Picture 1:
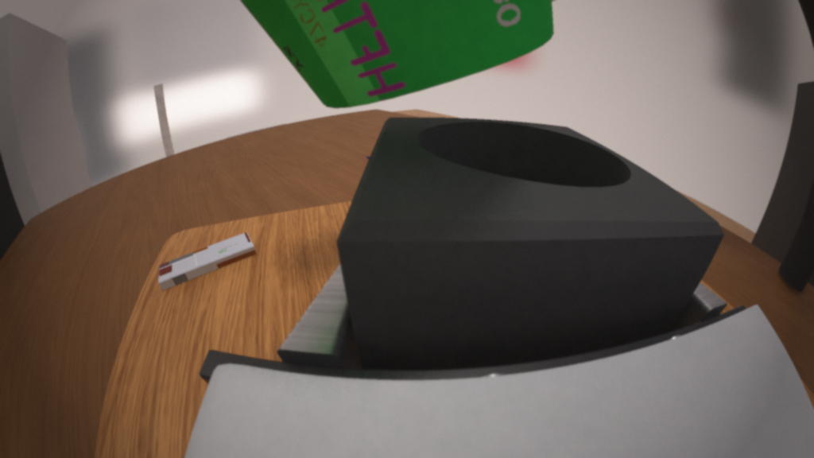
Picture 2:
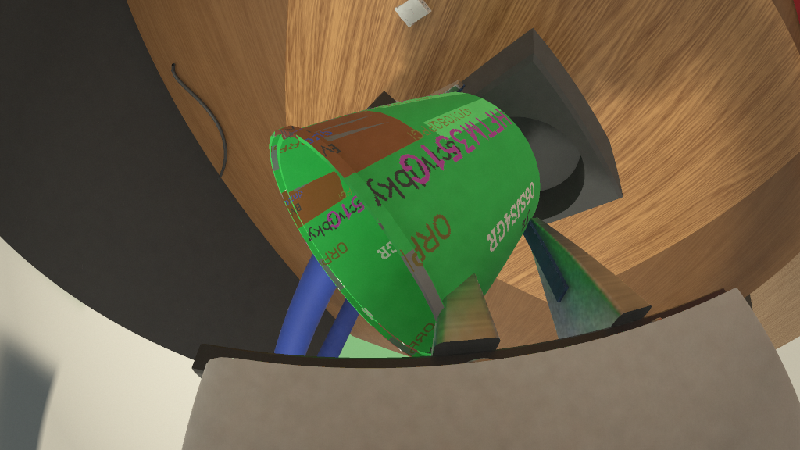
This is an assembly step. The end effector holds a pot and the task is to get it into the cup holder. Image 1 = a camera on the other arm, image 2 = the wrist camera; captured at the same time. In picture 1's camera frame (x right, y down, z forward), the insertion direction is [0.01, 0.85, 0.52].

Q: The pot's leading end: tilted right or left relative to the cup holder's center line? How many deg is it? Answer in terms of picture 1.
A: 16 degrees right
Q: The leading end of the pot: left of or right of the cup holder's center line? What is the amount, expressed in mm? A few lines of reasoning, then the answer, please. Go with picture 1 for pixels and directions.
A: Leading end at (431, 50), cup holder at (525, 143)
Gap along the axis ≈ 22.0 mm
Pushed straight in, it lands at (431, 141)
Its miss has a component of 95.1 px left
Scale that way ≈ 3.99 px/mm
Offset = 95.1 / 3.99 = 23.8 mm
Answer: 23.8 mm left
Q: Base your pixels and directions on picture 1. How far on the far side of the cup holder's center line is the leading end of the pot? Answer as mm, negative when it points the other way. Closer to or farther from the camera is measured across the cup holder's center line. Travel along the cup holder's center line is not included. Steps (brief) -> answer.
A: Picture 1: leading end at (431, 50), cup holder at (525, 143)
Picture 2: leading end at (468, 169), cup holder at (519, 175)
Let g be the gap along the axis, d the offset away from picture 1's camera, and s the offset to the right in picture 1
s ≈ -23.8 mm
In picture 1 it looks 19.0 mm out along the axis: 0.98 g + 0.22 d + 0.03 s = 19.0
In picture 2 it looks -17.7 mm across the axis (right is positive): 0.89 d + 0.46 s = -17.7
Solving: g = 21.8 mm, d = -7.6 mm
Answer: -7.6
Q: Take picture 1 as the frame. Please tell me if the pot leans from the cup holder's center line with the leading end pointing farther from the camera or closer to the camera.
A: farther
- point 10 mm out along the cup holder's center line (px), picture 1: (529, 105)
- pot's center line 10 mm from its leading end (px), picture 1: (416, 10)
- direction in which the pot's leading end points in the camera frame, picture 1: [0.36, 0.66, 0.66]
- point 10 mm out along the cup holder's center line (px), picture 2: (517, 191)
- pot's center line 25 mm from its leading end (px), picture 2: (417, 205)
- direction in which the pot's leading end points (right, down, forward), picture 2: [0.73, -0.53, 0.43]
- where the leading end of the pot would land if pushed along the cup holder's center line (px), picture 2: (479, 135)
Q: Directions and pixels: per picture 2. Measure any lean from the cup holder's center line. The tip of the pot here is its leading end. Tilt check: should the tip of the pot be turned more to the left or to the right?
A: left
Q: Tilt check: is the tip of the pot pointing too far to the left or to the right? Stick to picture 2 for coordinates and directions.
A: right
